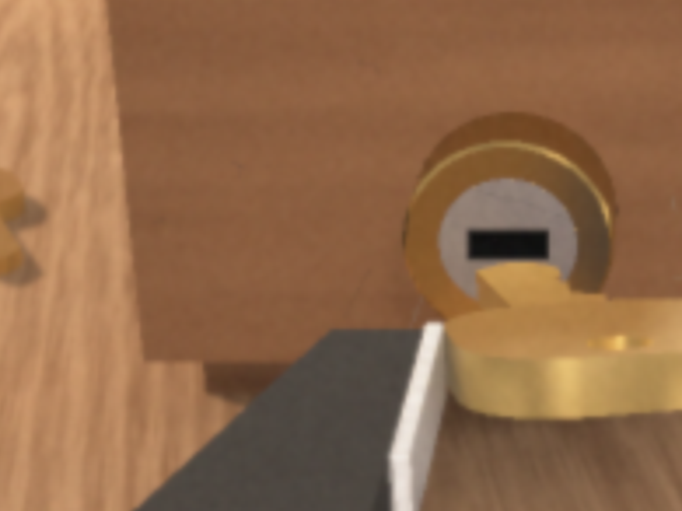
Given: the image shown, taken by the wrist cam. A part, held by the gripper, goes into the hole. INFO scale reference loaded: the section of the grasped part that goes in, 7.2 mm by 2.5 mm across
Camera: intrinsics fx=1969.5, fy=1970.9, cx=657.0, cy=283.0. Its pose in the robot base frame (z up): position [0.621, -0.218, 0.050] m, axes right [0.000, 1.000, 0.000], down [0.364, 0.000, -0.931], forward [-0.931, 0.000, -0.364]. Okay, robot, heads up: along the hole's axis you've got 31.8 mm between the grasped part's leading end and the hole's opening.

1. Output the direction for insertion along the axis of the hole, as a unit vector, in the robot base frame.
[-1.00, 0.00, 0.00]
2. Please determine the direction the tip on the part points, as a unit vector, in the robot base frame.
[-0.95, -0.23, -0.21]
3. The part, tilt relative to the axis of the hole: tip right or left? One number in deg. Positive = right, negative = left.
-11
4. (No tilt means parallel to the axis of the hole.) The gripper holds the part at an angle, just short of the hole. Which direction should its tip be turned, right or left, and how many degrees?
Right, 11 degrees
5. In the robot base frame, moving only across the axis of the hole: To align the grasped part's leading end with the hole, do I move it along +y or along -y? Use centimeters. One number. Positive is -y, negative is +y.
0.3
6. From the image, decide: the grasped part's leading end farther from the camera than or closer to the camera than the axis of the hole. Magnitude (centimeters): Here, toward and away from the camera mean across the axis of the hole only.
closer, 0.9 cm
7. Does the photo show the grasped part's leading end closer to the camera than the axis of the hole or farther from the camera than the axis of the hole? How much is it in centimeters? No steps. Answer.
closer, 0.9 cm
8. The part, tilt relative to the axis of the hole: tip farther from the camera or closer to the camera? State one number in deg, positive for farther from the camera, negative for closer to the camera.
15
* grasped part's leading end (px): (516, 278)
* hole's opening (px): (508, 244)
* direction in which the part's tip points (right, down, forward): [-0.23, -0.15, 0.96]
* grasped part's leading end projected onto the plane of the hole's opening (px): (538, 156)
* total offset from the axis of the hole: 0.9 cm
